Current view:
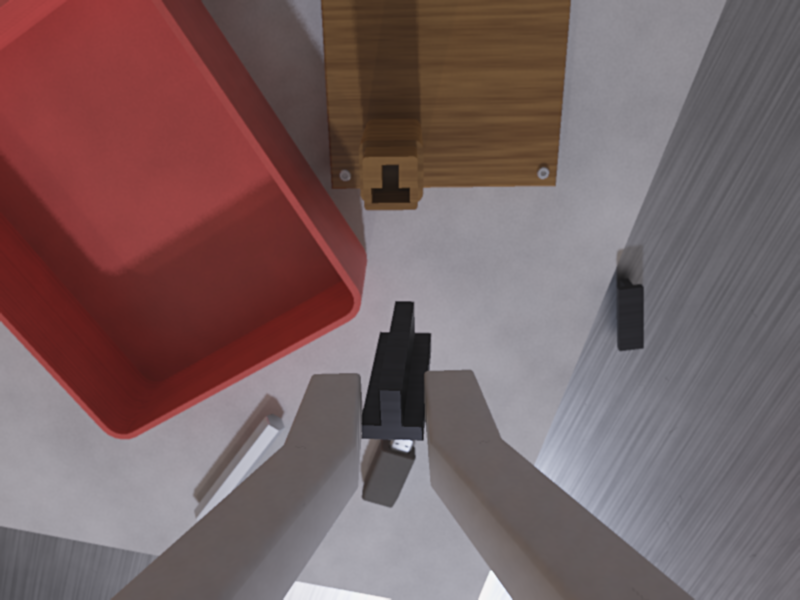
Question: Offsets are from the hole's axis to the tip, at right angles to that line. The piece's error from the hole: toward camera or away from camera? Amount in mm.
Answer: Away from camera, 6.6 mm.
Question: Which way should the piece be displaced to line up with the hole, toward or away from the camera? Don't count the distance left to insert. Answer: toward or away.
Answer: toward
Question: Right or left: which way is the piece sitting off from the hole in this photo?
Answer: right
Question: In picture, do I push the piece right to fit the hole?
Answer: No
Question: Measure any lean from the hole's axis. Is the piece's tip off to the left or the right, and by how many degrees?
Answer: The right, 4°
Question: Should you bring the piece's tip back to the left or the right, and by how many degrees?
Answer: The left, 4°
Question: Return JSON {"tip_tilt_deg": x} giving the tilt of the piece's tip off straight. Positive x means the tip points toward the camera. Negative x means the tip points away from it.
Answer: {"tip_tilt_deg": 4}
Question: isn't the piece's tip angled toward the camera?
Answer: yes
